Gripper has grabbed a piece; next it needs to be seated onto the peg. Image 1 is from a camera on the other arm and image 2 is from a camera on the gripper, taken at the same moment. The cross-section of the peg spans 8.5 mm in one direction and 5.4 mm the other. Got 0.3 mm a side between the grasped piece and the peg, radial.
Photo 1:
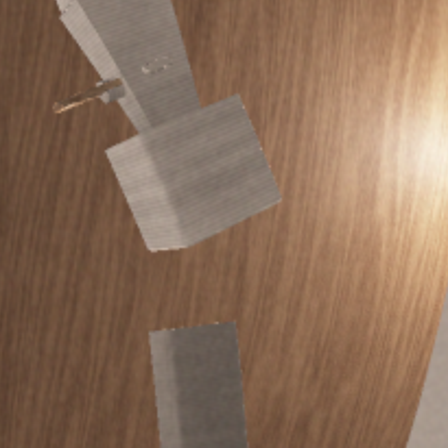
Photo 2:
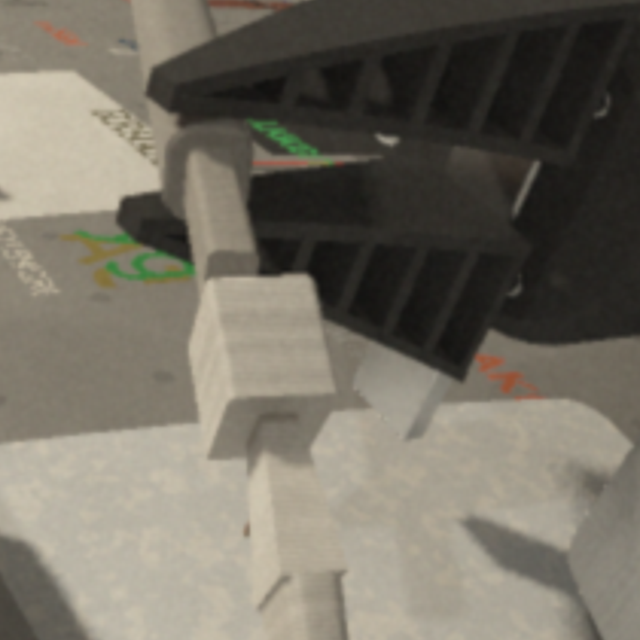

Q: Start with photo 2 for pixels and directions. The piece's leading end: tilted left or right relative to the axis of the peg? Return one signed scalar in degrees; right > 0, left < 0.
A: -0.4
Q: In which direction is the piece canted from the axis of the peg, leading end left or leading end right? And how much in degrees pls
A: Left, 0.4 deg
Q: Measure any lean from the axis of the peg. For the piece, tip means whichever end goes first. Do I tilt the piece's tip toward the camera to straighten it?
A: No.
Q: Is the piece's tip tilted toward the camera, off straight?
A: Yes.
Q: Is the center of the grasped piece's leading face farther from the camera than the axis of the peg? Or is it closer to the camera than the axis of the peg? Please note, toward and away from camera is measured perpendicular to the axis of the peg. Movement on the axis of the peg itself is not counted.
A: Closer
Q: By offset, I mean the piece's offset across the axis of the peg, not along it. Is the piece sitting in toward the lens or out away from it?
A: in
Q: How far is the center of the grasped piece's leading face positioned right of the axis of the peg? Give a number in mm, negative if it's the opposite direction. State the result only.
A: 1.2
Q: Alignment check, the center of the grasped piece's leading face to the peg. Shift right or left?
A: Left
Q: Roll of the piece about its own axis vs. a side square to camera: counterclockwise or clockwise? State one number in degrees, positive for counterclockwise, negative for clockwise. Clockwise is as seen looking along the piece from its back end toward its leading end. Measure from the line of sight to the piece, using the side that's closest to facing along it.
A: -16.5
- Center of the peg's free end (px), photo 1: (192, 326)
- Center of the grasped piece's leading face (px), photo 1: (215, 226)
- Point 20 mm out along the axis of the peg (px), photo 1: (166, 141)
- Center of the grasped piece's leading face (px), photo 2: (247, 313)
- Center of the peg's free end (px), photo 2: (229, 283)
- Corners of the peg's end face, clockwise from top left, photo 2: (208, 249), (260, 251), (250, 315), (200, 313)
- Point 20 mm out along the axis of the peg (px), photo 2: (254, 415)
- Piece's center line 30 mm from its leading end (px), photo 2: (303, 618)
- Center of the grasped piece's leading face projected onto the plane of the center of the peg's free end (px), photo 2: (234, 250)
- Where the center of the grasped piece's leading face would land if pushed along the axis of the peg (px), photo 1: (227, 322)
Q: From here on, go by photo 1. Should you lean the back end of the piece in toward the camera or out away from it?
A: away
